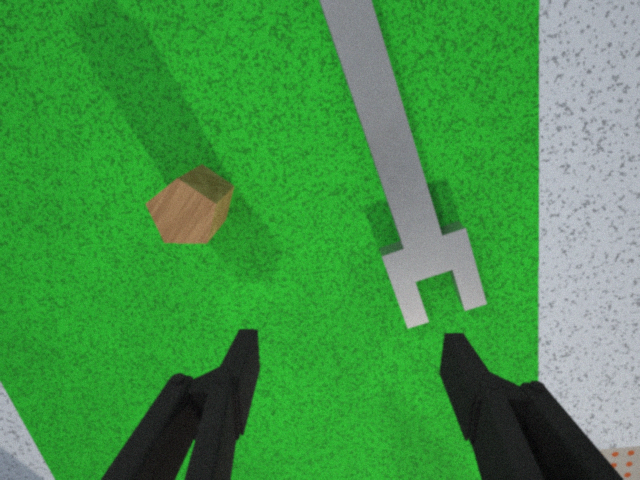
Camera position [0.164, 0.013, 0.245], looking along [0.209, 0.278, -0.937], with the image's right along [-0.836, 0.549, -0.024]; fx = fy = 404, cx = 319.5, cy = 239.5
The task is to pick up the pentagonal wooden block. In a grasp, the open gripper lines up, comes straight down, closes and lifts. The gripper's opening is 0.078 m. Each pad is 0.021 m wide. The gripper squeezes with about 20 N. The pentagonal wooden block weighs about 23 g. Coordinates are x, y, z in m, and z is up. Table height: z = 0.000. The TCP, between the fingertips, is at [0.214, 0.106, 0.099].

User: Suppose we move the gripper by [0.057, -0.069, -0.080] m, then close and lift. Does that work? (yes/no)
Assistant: yes

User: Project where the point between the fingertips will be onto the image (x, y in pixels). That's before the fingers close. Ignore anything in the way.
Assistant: [201, 230]
